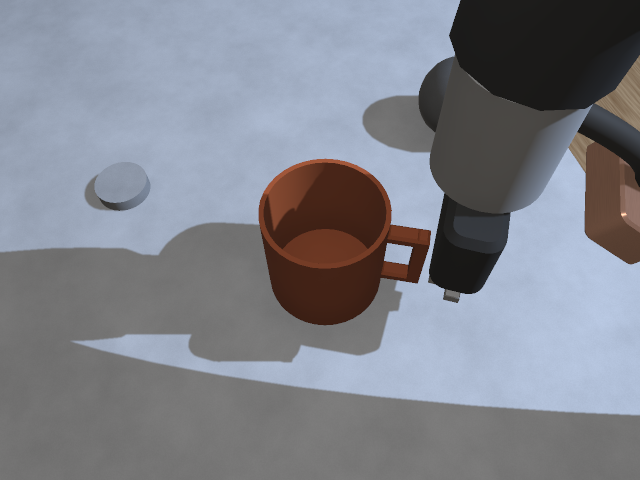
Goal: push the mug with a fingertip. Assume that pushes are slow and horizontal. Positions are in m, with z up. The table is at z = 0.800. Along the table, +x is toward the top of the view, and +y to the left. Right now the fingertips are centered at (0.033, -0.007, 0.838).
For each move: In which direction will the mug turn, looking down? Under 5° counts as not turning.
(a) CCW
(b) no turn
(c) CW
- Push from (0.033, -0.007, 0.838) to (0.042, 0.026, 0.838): b
